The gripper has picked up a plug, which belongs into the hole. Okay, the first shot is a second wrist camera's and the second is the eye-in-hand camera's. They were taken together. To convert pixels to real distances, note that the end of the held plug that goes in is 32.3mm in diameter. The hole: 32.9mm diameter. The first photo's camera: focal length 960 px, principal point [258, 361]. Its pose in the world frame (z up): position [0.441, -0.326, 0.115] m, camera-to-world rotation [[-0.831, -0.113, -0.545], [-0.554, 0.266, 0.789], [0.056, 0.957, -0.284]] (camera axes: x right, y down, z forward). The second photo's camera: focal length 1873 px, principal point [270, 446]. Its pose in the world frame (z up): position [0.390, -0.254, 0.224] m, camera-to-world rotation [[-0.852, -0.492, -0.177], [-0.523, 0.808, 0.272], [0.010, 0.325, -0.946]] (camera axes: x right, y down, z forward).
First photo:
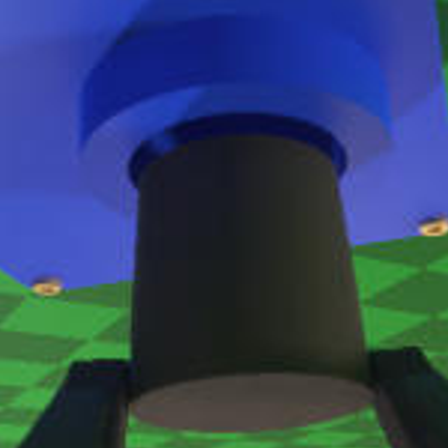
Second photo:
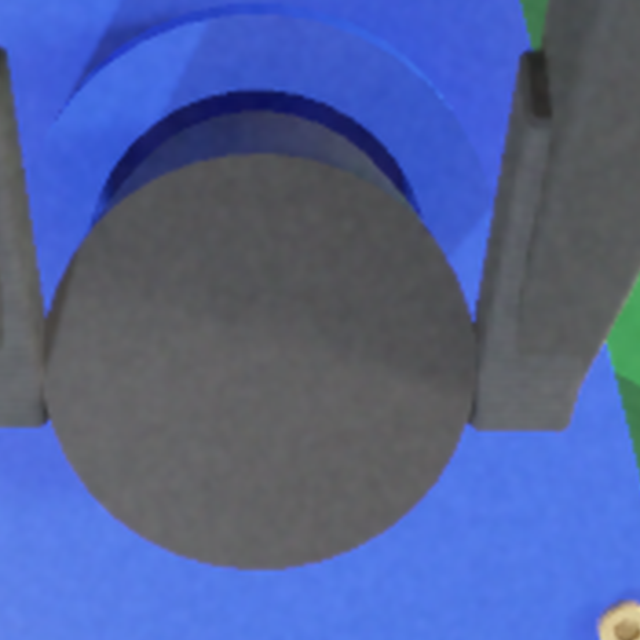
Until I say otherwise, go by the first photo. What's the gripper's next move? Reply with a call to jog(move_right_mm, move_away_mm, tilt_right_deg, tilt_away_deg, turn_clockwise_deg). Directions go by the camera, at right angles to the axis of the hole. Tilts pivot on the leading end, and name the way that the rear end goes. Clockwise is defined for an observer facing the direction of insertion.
jog(0.0, 0.0, 0, 0, 0)
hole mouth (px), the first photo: [237, 170]
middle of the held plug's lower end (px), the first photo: [238, 184]
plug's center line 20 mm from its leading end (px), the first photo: [245, 311]
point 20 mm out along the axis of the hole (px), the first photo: [244, 295]
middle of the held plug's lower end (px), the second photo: [257, 266]
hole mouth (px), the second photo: [257, 260]
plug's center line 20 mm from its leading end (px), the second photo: [258, 322]
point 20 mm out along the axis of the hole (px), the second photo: [258, 313]
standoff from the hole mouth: 2 mm
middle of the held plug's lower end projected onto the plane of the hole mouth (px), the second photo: [257, 260]
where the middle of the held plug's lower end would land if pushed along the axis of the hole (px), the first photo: [237, 170]
